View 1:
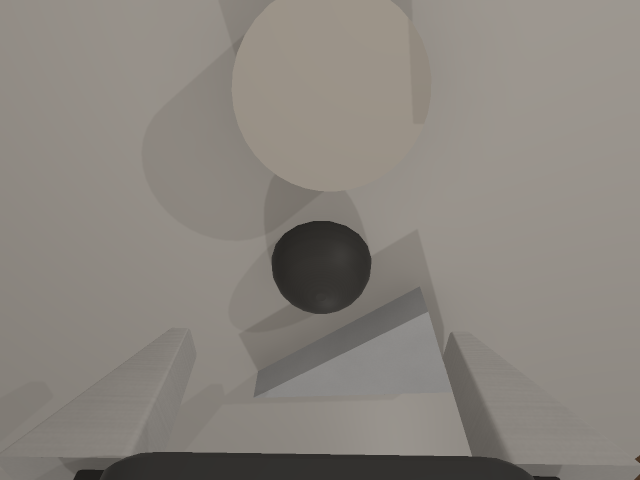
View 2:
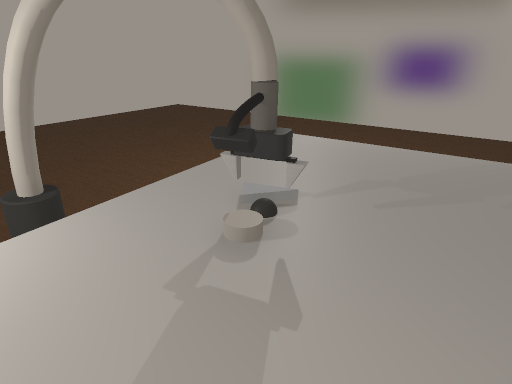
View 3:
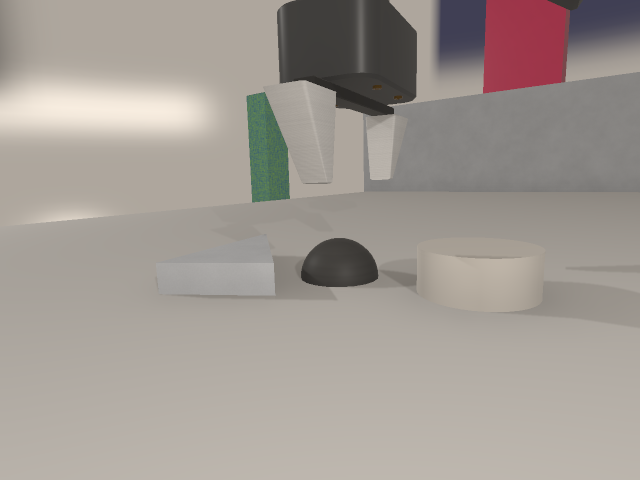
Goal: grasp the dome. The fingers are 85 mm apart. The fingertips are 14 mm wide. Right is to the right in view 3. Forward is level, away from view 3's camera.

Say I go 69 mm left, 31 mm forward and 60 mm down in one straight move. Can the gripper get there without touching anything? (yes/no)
no
